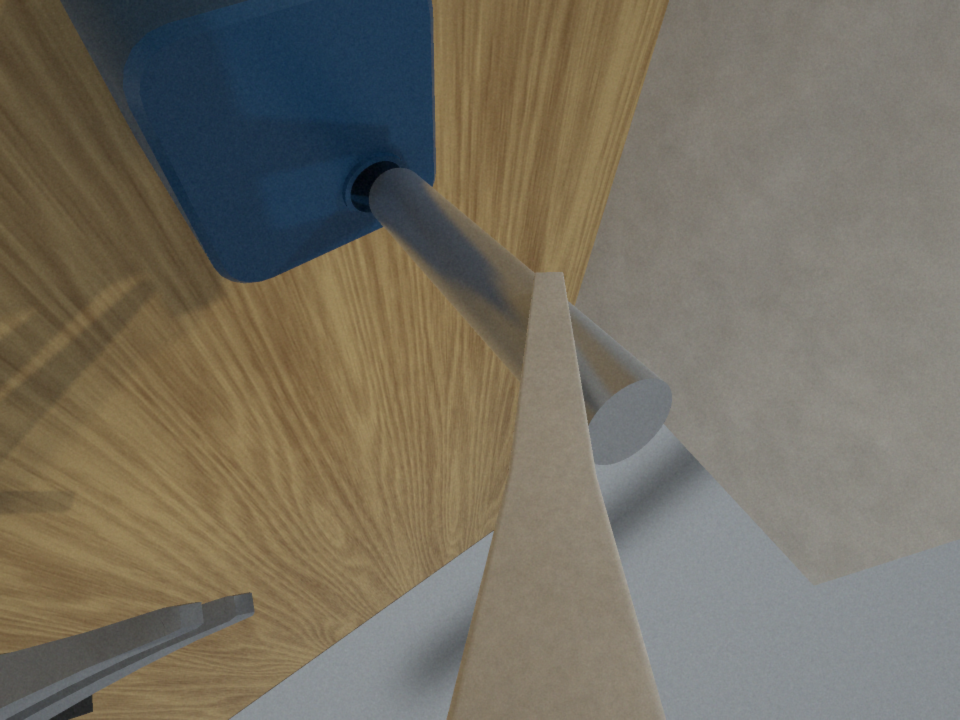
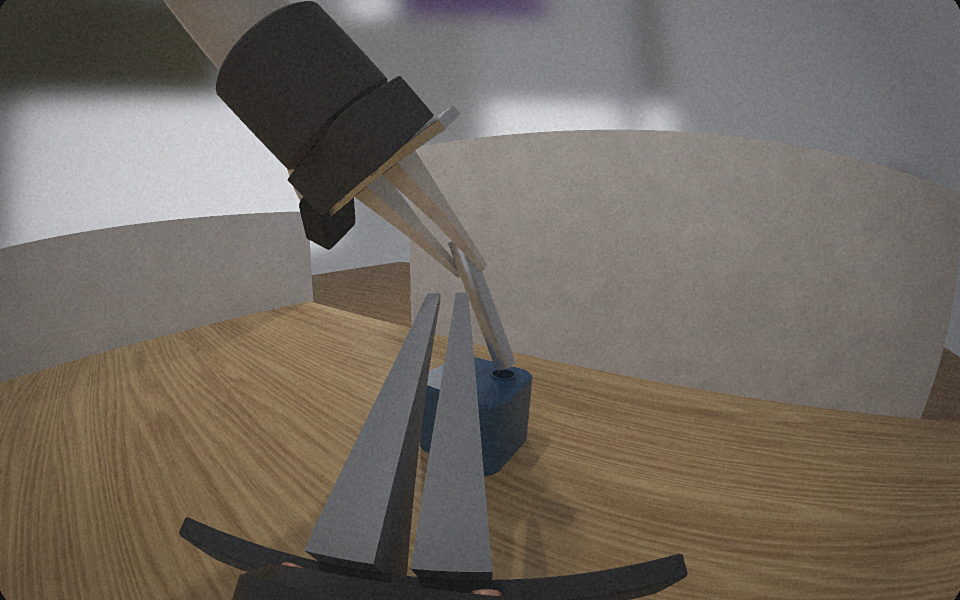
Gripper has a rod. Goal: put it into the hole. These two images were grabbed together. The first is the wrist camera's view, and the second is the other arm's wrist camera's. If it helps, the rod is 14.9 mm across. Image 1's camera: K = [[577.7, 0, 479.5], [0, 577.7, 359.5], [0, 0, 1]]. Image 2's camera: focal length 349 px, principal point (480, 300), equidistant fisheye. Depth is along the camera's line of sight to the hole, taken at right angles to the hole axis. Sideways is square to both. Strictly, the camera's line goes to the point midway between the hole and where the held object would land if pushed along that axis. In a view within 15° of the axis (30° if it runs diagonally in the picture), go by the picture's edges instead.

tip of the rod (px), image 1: (397, 197)
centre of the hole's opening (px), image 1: (377, 187)
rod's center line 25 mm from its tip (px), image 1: (437, 236)
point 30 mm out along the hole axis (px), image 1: (443, 265)
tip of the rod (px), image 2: (505, 365)
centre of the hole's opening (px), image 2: (503, 373)
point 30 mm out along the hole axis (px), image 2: (505, 332)
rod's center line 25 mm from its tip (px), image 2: (493, 332)
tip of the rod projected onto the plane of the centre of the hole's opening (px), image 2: (505, 372)
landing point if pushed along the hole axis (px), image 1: (386, 184)
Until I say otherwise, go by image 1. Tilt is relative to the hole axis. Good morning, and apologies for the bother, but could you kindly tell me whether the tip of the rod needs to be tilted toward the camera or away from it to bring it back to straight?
Toward
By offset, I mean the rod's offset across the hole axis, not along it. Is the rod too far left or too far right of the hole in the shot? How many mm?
Right, 2.2 mm
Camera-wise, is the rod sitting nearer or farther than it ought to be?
farther
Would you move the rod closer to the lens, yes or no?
Yes
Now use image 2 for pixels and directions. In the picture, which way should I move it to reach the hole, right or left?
left
